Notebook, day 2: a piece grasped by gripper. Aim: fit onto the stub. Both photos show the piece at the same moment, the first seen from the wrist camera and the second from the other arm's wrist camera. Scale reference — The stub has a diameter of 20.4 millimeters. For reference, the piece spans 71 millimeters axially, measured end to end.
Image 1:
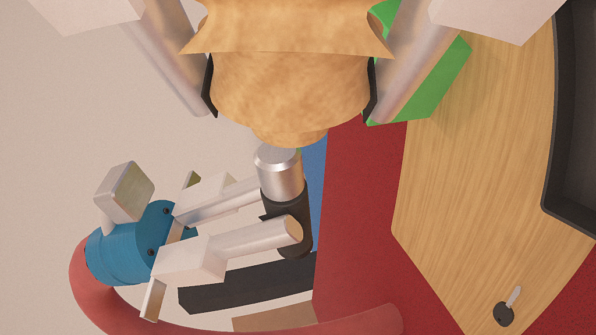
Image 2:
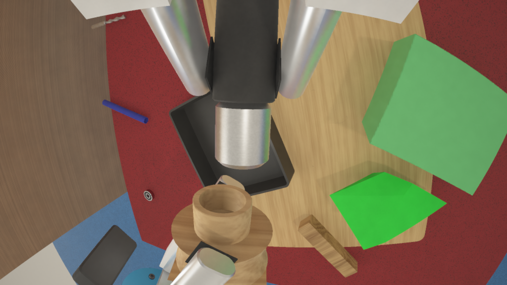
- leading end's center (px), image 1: (290, 121)
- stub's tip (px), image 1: (276, 150)
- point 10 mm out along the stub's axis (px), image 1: (272, 131)
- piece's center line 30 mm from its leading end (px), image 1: (290, 38)
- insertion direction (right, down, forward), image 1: [0.09, 0.70, 0.71]
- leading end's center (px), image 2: (222, 199)
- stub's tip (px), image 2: (241, 162)
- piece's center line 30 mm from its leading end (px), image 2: (221, 246)
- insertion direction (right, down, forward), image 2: [0.04, -0.97, -0.24]
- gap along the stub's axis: 2.1 cm
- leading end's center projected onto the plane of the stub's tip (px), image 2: (222, 154)
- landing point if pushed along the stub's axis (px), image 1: (295, 164)
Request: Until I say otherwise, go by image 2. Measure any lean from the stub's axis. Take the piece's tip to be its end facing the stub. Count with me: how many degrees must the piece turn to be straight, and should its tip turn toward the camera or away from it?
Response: 6 degrees, away from the camera.
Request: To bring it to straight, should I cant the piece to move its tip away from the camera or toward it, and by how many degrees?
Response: Tip away from the camera, 6°
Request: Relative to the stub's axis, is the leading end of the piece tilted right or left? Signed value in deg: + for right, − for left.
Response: 2
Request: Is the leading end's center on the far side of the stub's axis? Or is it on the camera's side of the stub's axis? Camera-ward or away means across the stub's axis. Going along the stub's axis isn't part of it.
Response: far side
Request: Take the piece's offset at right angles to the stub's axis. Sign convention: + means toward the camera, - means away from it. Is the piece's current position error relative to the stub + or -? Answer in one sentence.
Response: The error is -.
